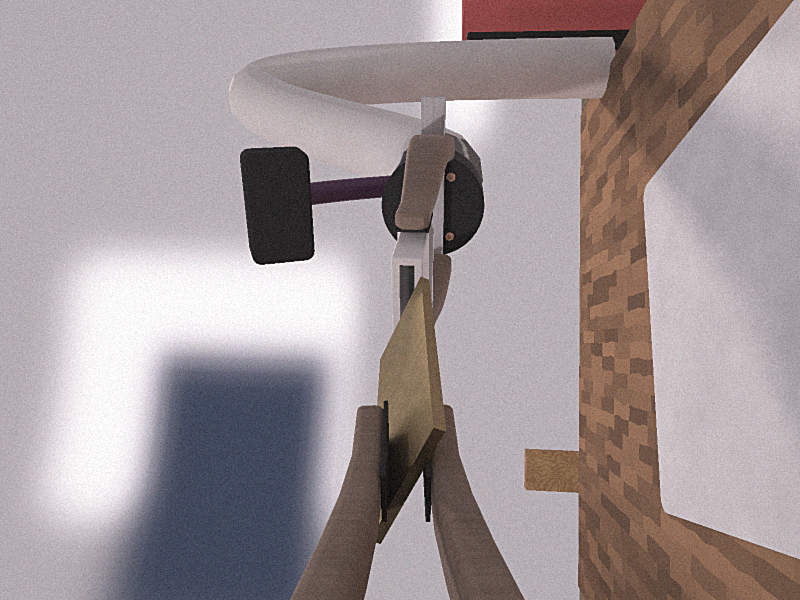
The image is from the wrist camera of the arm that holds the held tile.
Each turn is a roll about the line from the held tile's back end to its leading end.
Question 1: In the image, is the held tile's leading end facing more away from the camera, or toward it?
Away

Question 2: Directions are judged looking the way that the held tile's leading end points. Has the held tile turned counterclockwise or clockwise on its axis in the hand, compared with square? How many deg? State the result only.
Clockwise, 24°

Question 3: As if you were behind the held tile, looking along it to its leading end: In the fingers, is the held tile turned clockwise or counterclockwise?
Clockwise
